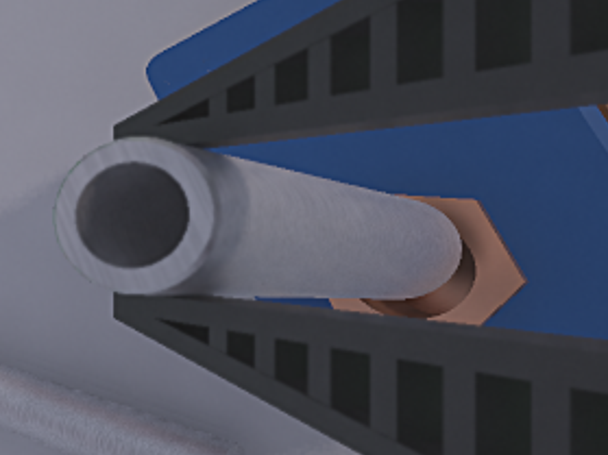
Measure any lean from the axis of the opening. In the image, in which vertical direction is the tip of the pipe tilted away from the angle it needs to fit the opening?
Down

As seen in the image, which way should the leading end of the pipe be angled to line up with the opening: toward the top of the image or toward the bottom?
top

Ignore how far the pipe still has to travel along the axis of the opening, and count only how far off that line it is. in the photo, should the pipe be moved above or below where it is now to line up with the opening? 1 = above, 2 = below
2

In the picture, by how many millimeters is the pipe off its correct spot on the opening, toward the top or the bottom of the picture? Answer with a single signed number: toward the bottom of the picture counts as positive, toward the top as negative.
-4.5 mm
